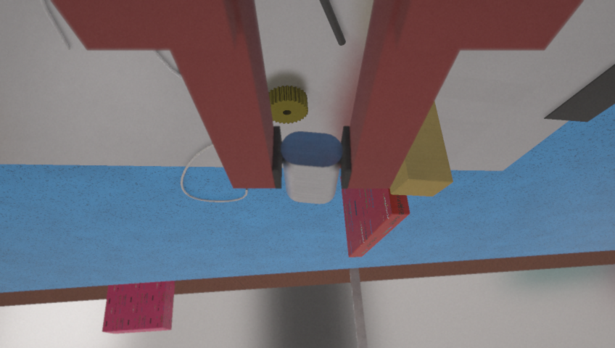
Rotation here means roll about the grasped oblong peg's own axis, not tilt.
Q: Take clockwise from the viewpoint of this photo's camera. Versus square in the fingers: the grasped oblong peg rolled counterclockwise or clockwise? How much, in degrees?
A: clockwise, 5°
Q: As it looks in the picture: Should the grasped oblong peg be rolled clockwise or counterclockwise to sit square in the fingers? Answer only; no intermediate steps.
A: counterclockwise
